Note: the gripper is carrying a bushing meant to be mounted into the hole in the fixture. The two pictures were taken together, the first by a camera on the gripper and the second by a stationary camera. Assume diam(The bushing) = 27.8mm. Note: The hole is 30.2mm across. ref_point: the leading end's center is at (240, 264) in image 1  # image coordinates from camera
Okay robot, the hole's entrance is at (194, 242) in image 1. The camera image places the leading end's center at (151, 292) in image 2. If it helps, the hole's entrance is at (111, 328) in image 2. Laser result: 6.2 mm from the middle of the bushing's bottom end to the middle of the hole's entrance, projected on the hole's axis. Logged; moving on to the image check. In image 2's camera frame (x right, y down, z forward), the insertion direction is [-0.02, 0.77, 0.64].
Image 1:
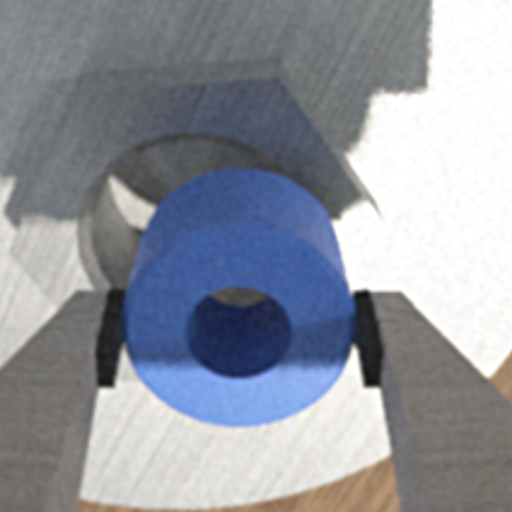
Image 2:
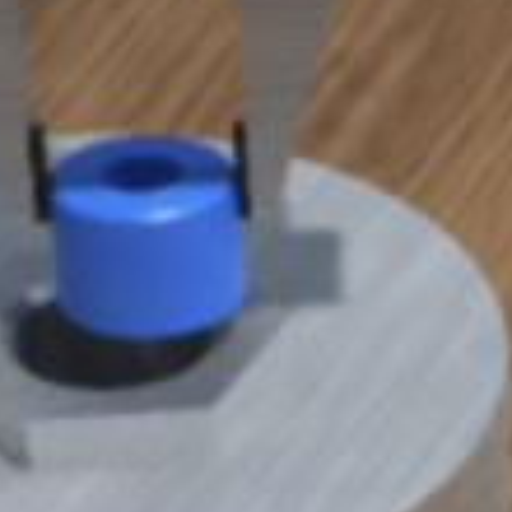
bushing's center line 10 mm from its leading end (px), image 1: (239, 297)
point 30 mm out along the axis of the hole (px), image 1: (183, 364)
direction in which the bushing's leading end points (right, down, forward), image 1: [0.01, -0.22, 0.98]
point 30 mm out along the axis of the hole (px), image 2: (95, 156)
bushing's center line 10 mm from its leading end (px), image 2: (146, 233)
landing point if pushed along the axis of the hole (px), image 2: (154, 327)
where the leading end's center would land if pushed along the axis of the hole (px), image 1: (240, 243)
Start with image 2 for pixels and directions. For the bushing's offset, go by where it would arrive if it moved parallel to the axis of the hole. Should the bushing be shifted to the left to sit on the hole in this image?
Yes
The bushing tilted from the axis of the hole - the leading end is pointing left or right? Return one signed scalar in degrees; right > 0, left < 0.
0
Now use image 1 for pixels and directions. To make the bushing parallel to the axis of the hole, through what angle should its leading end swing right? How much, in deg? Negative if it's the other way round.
-1
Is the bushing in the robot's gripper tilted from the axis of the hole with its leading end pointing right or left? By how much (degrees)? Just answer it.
1° right
